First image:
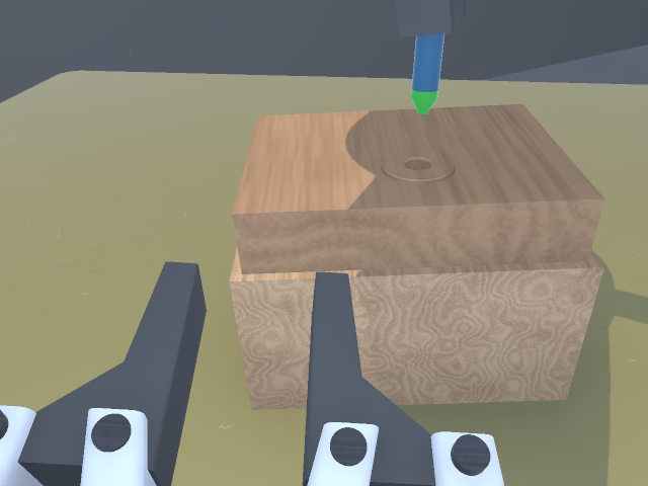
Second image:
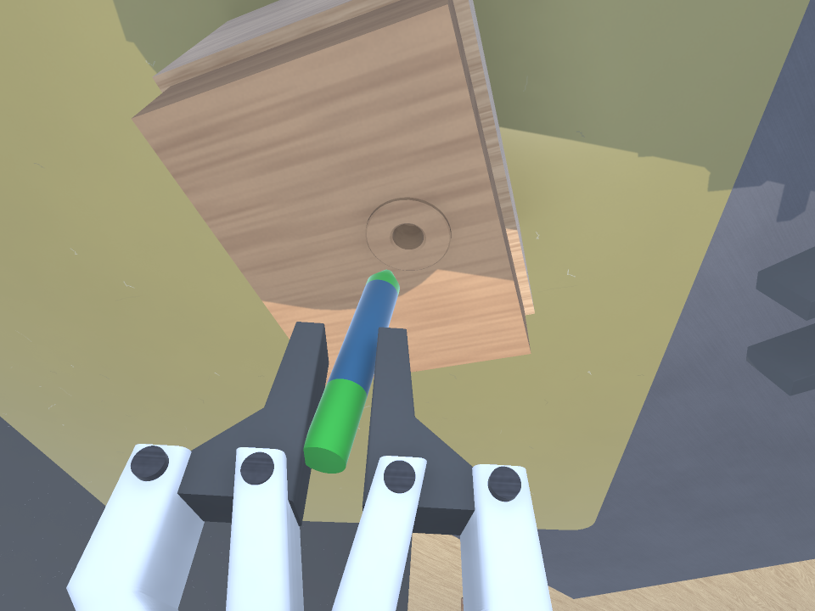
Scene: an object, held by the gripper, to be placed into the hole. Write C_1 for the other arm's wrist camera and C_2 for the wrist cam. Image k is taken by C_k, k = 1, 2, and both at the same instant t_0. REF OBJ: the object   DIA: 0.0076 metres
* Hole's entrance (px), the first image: [417, 163]
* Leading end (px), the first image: [422, 113]
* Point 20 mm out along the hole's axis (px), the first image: [421, 98]
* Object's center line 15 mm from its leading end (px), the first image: [427, 59]
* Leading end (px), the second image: [387, 274]
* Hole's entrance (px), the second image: [407, 238]
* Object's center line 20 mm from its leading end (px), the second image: [366, 334]
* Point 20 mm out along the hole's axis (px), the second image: [401, 291]
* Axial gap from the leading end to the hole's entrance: 14.3 mm
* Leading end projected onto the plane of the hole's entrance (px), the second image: [393, 237]
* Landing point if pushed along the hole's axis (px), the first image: [420, 158]

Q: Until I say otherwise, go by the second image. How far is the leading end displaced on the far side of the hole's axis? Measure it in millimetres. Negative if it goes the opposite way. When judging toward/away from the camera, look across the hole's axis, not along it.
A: +0.5

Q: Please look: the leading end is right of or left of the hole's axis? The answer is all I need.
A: Left

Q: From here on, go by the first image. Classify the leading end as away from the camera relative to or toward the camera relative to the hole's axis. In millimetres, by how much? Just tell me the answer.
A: Away, 3.7 mm

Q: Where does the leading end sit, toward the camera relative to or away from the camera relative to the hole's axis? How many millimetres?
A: Away, 3.7 mm
